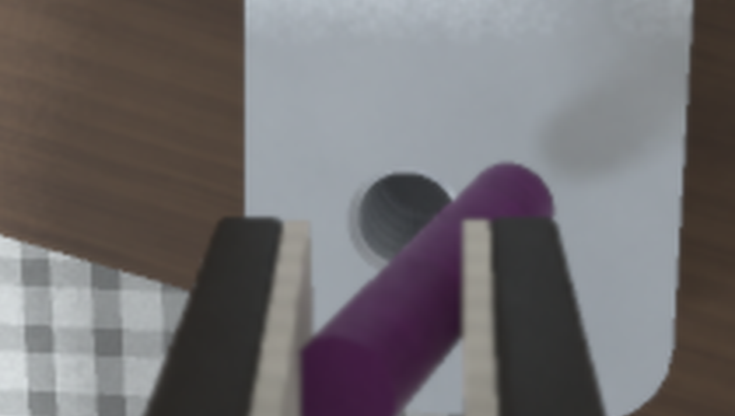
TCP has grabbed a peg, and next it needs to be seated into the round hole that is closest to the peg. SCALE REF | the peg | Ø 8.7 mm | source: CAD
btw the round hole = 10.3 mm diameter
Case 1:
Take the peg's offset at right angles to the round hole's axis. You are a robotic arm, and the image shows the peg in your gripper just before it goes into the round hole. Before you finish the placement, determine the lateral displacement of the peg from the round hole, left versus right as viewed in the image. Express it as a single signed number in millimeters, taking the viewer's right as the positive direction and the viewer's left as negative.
+9.7 mm

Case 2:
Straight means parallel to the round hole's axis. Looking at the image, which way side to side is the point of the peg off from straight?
Right

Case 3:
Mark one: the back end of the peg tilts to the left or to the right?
left

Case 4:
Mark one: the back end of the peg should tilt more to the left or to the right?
right

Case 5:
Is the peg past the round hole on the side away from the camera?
No
